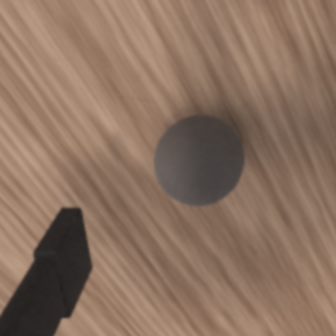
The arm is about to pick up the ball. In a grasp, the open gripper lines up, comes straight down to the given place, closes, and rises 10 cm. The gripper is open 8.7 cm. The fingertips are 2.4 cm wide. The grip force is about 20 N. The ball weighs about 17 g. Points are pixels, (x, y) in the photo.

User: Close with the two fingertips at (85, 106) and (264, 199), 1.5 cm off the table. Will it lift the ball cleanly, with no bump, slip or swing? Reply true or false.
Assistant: true
